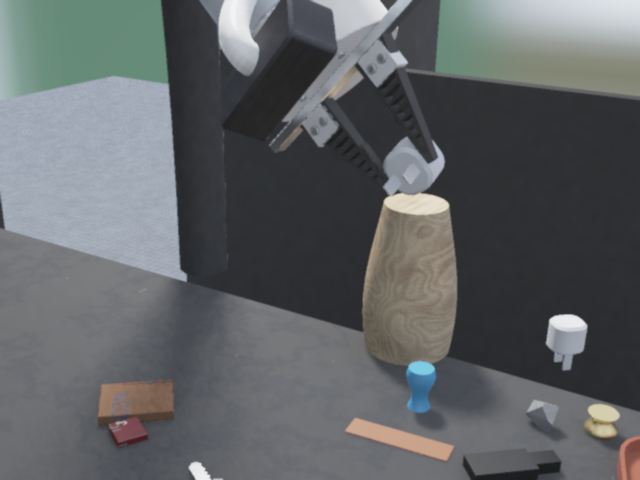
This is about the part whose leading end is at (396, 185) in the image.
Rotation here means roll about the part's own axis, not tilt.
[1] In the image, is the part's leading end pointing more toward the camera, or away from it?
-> Toward
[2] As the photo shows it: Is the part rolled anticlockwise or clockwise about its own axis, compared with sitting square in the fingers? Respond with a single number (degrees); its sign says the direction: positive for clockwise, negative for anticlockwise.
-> 9.0
